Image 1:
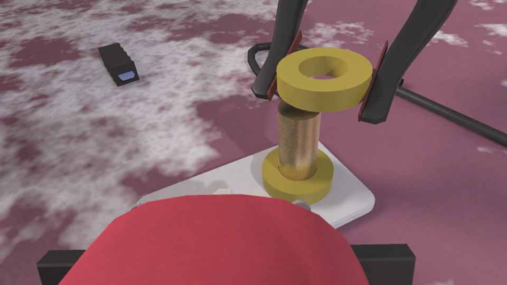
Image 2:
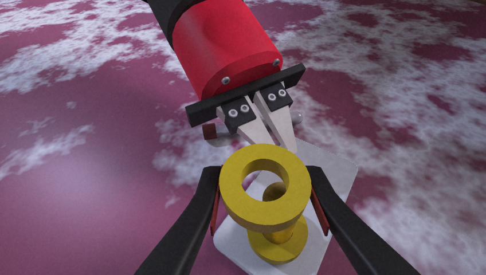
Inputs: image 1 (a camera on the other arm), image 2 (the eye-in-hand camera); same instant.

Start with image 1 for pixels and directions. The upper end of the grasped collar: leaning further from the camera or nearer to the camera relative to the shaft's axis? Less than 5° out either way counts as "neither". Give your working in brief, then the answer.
If it were straight, the grasped collar would be seen about 59° from end-on
It's seen about 60° from end-on
Its upper end leans 60 - 59 = 1° further from the camera, so its leading end points nearer to the camera
Answer: neither
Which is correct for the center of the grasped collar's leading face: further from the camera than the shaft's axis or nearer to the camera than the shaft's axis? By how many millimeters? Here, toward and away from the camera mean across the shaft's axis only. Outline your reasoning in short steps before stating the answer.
Image 1: leading end at [322, 87], shaft at [299, 107]
Image 2: leading end at [263, 189], shaft at [282, 199]
Let g be the gap along the axis, d the offset away from image 1's camera, and s the offset to the right in image 1
s ≈ 8.4 mm
In image 1 it looks 7.6 mm out along the axis: 0.82 g + 0.57 d - 0.02 s = 7.6
In image 2 it looks 1.9 mm out along the axis: 0.45 g - 0.71 d - 0.54 s = 1.9
Solving: g = 11.0 mm, d = -2.1 mm
Answer: nearer, 2.1 mm
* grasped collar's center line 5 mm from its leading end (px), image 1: [323, 75]
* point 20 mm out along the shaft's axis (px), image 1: [300, 62]
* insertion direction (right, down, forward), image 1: [0.06, 0.76, 0.65]
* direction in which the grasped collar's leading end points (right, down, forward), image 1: [0.08, 0.77, 0.63]
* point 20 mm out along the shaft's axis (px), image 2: [287, 175]
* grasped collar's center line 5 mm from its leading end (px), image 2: [264, 183]
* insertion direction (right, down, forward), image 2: [0.05, 0.66, 0.75]
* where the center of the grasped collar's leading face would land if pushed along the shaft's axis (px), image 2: [262, 201]
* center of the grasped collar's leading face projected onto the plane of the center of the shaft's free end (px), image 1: [320, 111]
